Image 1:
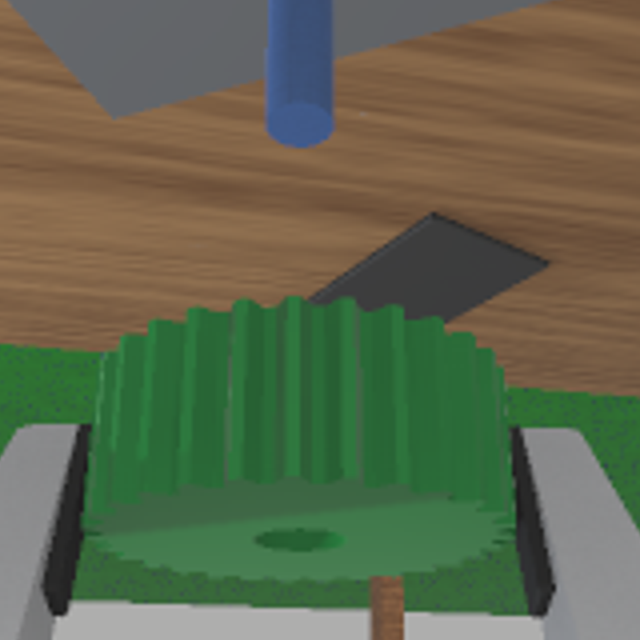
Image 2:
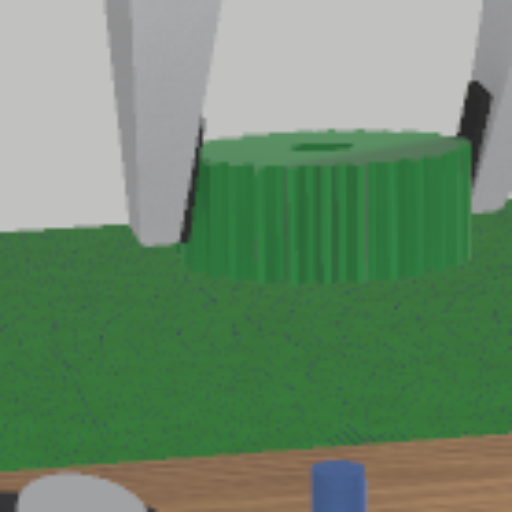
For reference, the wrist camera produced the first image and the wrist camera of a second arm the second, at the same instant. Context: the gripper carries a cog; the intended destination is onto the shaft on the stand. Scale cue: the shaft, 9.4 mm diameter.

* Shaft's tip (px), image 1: [299, 125]
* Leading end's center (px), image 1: [301, 391]
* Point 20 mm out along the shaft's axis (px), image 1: [298, 253]
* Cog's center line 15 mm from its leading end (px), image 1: [300, 507]
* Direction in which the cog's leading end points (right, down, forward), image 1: [0.00, -0.93, 0.38]
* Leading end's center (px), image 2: [322, 256]
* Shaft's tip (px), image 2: [338, 468]
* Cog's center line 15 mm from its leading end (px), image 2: [321, 170]
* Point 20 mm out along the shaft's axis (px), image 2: [337, 358]
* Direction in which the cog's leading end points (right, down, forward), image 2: [0.05, 0.97, 0.23]
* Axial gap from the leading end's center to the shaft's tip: 37.3 mm
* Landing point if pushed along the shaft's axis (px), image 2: [325, 462]
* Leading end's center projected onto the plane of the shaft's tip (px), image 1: [302, 146]
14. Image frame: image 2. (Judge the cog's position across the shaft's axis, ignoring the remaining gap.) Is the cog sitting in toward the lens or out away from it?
out
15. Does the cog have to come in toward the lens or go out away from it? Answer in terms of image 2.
in
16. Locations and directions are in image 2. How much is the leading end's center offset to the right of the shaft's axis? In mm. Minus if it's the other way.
-2.3
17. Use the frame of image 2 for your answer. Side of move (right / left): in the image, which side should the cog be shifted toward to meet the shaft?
Right
